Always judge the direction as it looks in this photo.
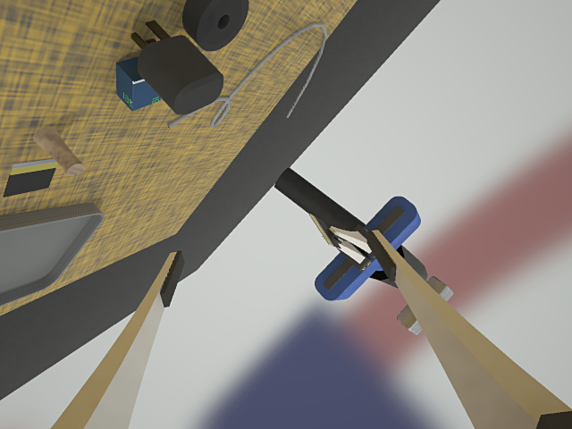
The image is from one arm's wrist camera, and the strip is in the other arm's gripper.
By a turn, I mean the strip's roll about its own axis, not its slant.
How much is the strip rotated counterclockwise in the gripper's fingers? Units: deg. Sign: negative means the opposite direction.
-11
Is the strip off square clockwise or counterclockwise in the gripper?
Clockwise
